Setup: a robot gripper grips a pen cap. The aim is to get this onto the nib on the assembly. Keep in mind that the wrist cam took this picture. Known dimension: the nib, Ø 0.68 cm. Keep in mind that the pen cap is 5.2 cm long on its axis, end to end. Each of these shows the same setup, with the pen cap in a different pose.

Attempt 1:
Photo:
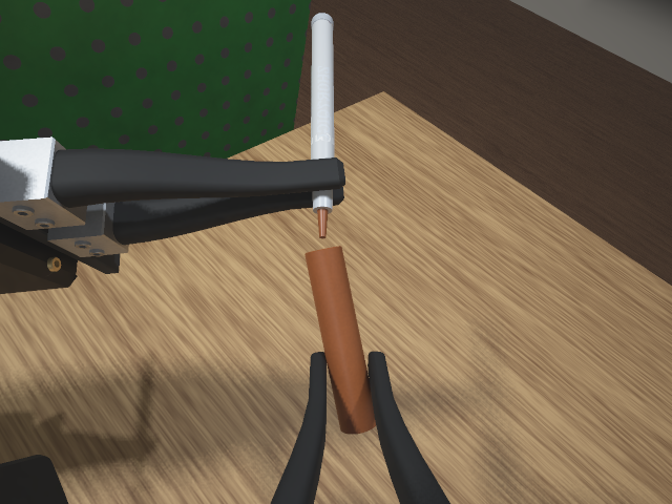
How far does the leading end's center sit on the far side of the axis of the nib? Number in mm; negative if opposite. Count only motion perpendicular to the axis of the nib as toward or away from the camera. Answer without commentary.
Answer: -1.6
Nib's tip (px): (322, 237)
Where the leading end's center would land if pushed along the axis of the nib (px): (323, 235)
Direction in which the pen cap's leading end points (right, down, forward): [-0.20, -0.98, 0.02]

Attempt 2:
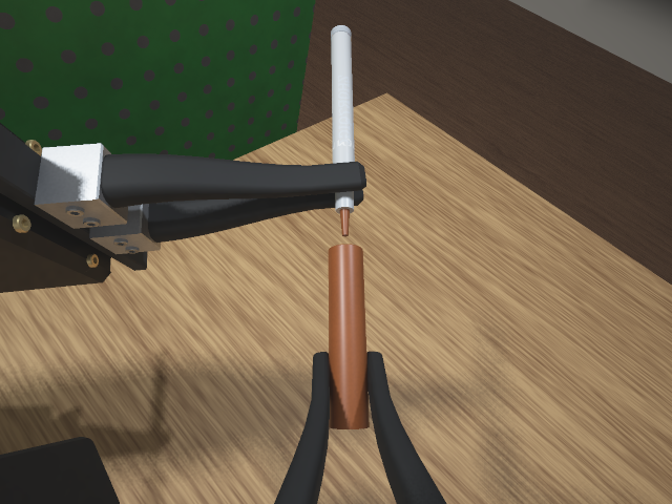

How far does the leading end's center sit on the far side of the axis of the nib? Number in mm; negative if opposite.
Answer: 0.0
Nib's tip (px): (345, 235)
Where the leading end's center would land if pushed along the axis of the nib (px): (345, 235)
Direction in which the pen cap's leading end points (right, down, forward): [-0.01, -0.95, 0.32]

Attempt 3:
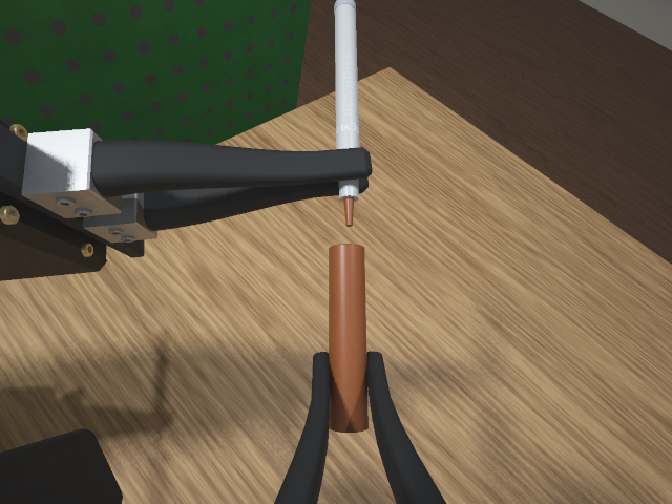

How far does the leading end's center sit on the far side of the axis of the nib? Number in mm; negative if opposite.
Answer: 1.0
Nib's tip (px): (349, 225)
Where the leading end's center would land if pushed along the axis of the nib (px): (346, 226)
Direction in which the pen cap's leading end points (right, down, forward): [-0.01, -0.98, 0.19]

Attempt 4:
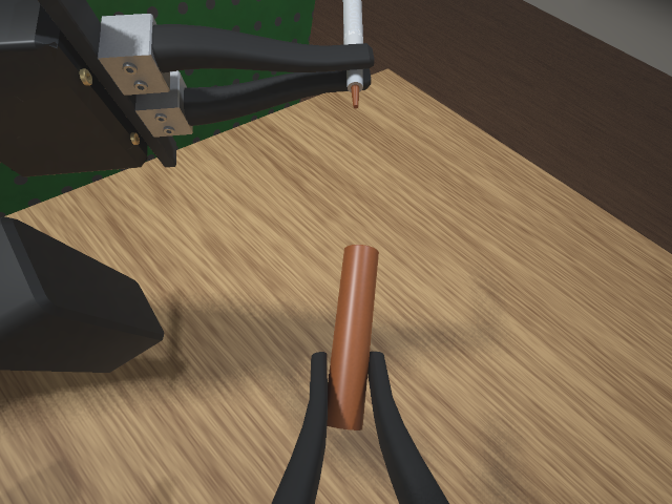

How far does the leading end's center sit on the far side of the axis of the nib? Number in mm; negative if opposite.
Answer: -3.8
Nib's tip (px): (355, 106)
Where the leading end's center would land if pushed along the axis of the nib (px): (356, 99)
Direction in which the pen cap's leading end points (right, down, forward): [0.12, -0.94, 0.31]

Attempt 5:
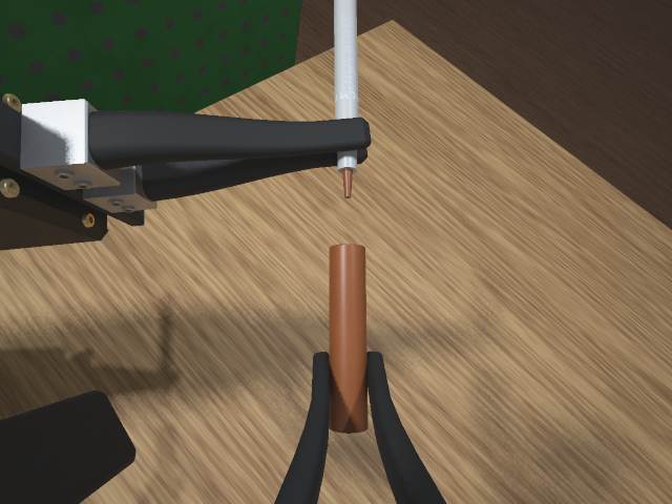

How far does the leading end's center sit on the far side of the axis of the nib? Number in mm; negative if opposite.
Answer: 0.0
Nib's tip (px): (347, 197)
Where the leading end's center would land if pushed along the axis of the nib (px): (346, 197)
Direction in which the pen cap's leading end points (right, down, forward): [0.00, -0.99, 0.16]

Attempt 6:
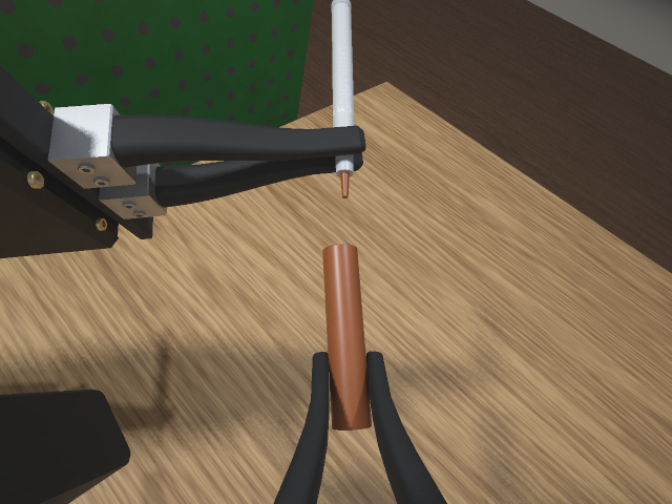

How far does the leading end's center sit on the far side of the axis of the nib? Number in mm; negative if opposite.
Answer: -1.6
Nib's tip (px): (345, 197)
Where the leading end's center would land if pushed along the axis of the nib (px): (339, 195)
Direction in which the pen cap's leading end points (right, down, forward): [-0.06, -0.95, 0.29]

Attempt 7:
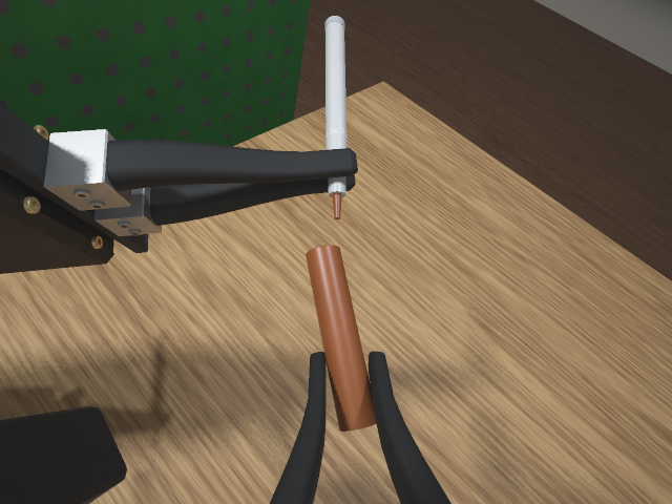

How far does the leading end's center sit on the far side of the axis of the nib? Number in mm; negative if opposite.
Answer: -6.6
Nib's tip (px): (337, 218)
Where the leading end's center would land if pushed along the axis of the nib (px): (322, 211)
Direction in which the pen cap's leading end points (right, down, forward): [-0.20, -0.94, 0.28]

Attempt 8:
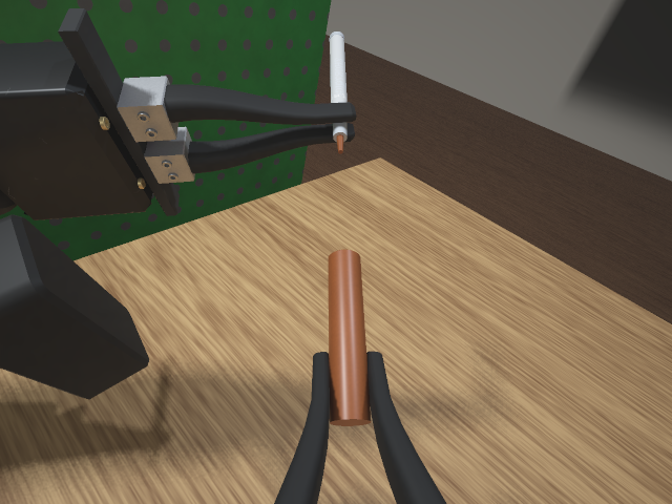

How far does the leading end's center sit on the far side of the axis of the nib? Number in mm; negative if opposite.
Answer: -4.1
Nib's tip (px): (340, 152)
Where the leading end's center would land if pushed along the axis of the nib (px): (340, 144)
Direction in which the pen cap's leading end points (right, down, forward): [-0.02, -0.84, 0.54]
